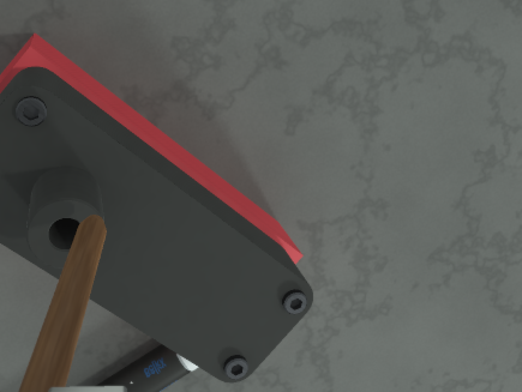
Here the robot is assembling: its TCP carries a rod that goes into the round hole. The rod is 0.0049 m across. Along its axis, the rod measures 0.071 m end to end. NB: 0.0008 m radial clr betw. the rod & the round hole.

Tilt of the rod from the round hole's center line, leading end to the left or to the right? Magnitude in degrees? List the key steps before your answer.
Leading end at (94, 223)
30 mm back along its center line: (61, 328)
If it were straight, that would be at (103, 317)
The difference has a component of 42.7 px to the left
At about 7.78 px/mm, that's 42.7 / 7.78 = 5.5 mm
Its rear end leans asin(5.5 / 30) = 11° that way, so its leading end points to the right
Answer: 11 degrees right
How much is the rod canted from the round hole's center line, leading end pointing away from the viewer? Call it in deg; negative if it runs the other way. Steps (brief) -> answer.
If it were straight, the rod would be seen about 25° from end-on
It's seen about 28° from end-on
Its rear end leans 28 - 25 = 3° away from the viewer, so its leading end points toward the viewer
Answer: -3
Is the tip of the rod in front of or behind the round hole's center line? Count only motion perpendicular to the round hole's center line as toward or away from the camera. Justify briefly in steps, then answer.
Leading end at (94, 223), round hole at (66, 234)
Gap along the axis ≈ 8.3 mm
Pushed straight in, it lands at (92, 204)
Its miss has a component of 28.0 px toward the viewer
Scale that way ≈ 4.87 px/mm
Offset = 28.0 / 4.87 = 5.7 mm
Answer: in front
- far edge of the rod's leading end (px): (95, 231)
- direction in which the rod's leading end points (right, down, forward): [-0.03, -0.33, 0.94]
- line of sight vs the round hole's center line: 25 degrees
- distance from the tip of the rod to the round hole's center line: 7.7 mm
